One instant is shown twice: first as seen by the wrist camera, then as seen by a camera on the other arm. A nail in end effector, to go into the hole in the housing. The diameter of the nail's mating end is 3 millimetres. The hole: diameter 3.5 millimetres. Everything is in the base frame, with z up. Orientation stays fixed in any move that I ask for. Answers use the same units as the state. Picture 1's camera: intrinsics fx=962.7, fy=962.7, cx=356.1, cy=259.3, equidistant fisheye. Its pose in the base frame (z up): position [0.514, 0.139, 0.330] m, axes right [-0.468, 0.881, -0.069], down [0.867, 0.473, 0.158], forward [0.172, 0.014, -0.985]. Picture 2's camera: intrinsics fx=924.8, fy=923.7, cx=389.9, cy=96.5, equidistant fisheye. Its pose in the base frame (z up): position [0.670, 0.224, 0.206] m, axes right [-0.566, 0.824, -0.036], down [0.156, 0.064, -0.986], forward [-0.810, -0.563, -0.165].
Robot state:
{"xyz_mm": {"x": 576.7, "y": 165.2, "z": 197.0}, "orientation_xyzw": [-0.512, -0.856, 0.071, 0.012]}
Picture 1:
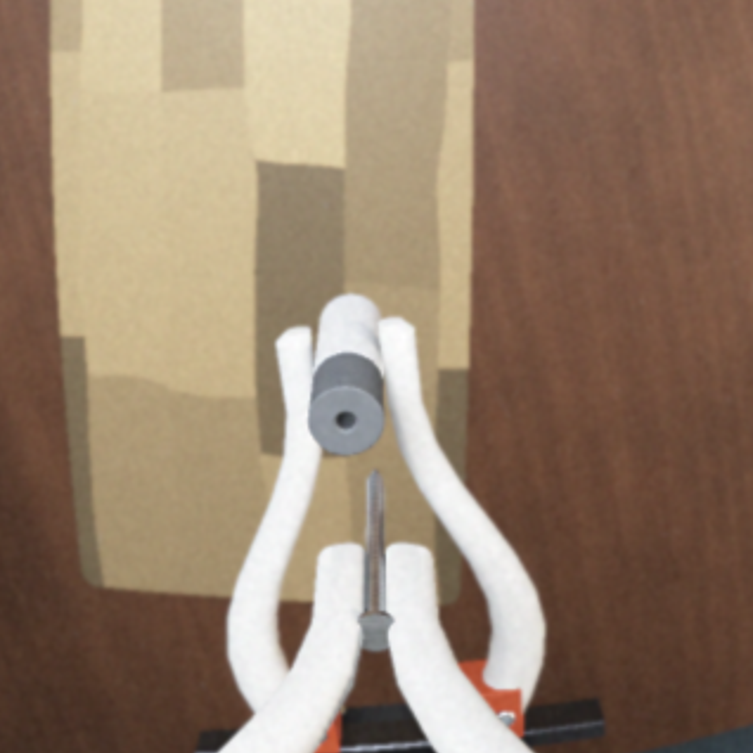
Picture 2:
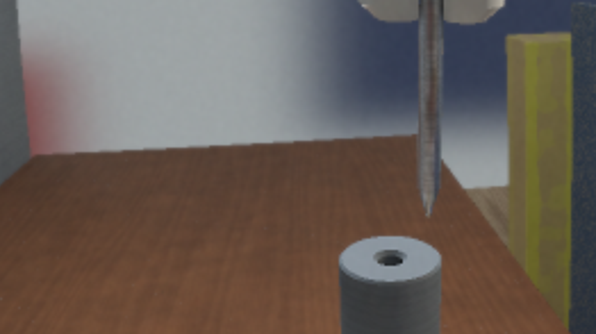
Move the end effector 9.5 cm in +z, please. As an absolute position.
{"x": 576.7, "y": 165.2, "z": 292.0}

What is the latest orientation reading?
[-0.512, -0.856, 0.071, 0.012]
